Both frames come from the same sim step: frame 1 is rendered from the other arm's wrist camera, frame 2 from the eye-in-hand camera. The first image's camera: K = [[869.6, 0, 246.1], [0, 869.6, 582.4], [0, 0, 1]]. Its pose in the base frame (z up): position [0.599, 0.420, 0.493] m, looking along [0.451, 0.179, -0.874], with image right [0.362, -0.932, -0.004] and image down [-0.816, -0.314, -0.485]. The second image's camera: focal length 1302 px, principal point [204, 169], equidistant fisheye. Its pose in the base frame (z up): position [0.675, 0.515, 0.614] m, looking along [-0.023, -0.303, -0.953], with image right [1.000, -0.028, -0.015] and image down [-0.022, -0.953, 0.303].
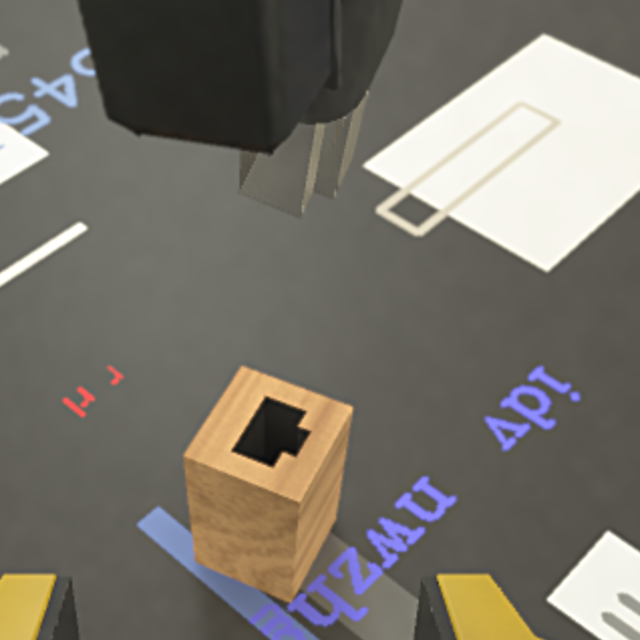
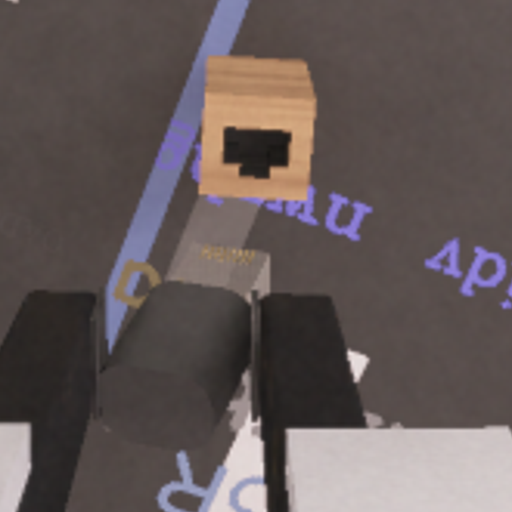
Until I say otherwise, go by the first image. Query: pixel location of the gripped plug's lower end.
[292, 159]

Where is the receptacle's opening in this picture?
[269, 431]

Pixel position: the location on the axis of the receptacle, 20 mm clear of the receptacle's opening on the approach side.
[272, 335]

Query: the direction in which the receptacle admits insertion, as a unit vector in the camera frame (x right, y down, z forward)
[0.00, 0.49, 0.87]

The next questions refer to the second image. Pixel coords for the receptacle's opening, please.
[256, 147]

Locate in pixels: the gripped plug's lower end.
[232, 266]

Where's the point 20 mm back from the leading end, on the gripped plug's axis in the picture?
[190, 341]

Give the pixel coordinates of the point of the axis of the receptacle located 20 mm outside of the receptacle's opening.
[259, 182]

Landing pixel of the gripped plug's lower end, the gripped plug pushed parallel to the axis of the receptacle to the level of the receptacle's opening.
[230, 165]

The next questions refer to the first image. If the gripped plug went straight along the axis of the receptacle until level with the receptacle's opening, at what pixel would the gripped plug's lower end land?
[278, 460]

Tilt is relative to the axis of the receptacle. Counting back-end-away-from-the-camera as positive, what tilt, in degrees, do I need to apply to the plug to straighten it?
18 degrees

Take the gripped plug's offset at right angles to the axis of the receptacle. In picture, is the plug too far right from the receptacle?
Yes

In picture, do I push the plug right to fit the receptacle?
No

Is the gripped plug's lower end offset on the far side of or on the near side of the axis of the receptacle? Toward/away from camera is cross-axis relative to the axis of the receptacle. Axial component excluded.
Near side

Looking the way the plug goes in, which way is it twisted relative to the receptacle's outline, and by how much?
Counterclockwise, 3°

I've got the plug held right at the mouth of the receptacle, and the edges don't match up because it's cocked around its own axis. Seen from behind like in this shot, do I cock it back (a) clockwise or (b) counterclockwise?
a

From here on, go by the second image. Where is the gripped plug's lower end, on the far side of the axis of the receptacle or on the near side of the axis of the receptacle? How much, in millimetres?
3 mm to the far side
